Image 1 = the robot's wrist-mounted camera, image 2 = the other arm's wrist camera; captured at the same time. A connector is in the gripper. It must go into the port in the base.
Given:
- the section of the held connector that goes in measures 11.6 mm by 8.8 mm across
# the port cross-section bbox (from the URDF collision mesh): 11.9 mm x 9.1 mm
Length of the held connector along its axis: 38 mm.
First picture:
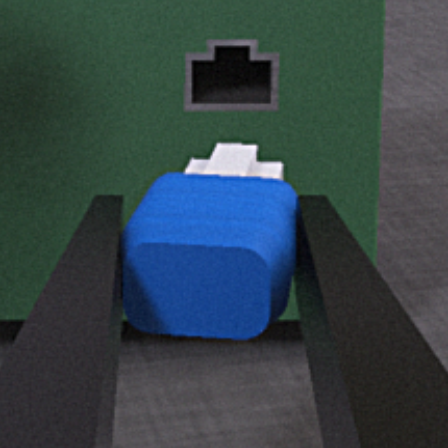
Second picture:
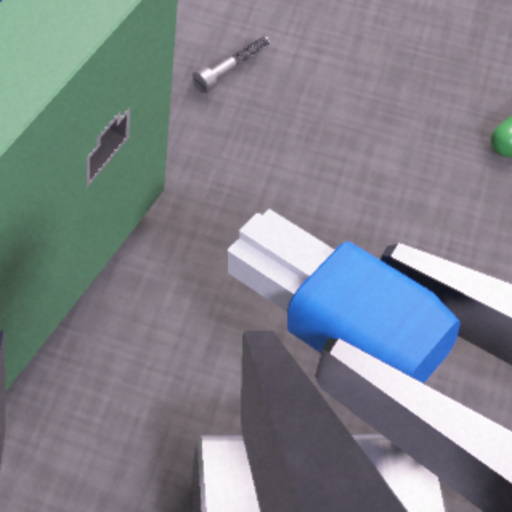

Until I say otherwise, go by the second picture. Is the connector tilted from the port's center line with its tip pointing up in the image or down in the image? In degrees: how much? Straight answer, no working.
4° up

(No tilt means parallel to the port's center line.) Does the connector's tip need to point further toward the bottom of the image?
Yes

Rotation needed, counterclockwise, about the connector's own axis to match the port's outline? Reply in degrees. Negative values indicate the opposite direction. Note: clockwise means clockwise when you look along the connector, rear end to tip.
0

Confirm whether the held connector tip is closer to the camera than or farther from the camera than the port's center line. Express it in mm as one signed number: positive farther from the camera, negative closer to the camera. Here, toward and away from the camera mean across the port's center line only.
4

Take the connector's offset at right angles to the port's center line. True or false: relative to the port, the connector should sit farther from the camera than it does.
False

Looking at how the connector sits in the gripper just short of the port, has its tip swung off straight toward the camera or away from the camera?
Its tip has swung 10° away from the camera.

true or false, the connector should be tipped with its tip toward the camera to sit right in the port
true
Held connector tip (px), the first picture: [236, 185]
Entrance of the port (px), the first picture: [231, 81]
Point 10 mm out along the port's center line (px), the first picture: [234, 103]
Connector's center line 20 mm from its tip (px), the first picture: [217, 234]
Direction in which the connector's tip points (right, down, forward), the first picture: [0.15, -0.11, 0.98]
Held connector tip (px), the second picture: [247, 240]
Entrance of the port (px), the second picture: [108, 147]
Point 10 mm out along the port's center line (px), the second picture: [154, 172]
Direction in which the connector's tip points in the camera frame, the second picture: [-0.73, -0.45, 0.52]
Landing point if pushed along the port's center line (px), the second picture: [106, 164]
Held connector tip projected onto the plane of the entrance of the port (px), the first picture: [228, 110]
